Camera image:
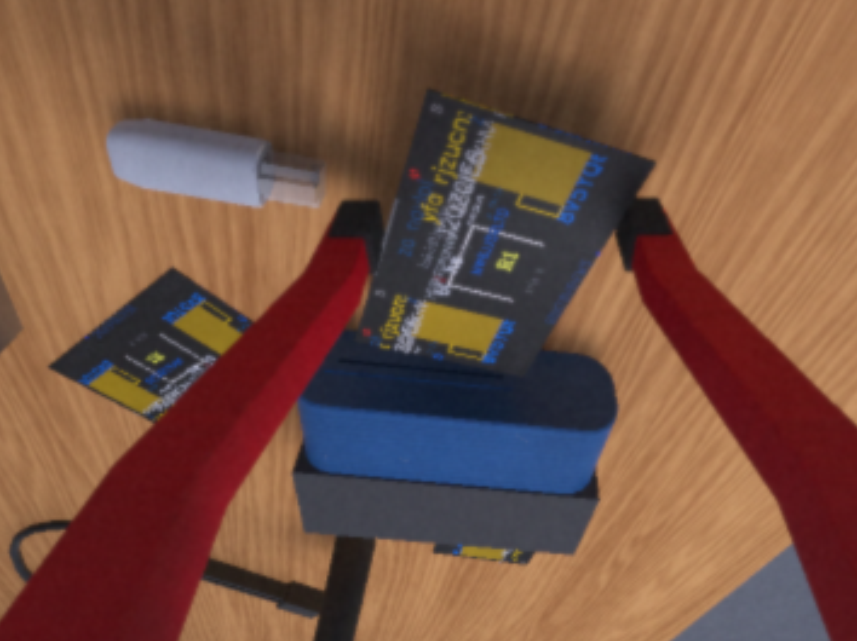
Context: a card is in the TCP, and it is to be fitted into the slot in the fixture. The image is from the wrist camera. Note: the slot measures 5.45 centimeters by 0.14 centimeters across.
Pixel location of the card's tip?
(441, 358)
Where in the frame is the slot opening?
(421, 368)
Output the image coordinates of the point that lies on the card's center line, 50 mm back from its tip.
(493, 244)
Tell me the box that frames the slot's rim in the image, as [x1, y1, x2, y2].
[339, 358, 500, 378]
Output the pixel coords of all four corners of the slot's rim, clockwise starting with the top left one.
(341, 358), (500, 375), (500, 378), (339, 362)
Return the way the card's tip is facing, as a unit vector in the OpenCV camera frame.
[-0.33, 0.73, 0.60]
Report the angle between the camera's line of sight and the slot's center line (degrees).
37.7°
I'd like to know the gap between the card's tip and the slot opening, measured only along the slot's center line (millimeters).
11.8 mm
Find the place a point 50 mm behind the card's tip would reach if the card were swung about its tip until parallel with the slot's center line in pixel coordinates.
(452, 233)
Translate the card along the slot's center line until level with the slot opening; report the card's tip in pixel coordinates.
(439, 382)
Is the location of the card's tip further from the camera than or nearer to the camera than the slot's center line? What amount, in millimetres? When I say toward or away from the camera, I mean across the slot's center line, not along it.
nearer, 5.0 mm
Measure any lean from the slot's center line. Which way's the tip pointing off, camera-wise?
Away from the camera.
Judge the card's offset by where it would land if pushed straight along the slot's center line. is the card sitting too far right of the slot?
yes
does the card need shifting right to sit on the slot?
no
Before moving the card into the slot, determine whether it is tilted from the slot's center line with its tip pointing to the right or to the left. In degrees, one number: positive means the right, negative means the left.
-12.4
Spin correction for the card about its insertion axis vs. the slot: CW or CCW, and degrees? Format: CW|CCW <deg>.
CW 2.0
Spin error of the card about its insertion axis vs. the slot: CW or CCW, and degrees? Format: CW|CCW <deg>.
CCW 2.0
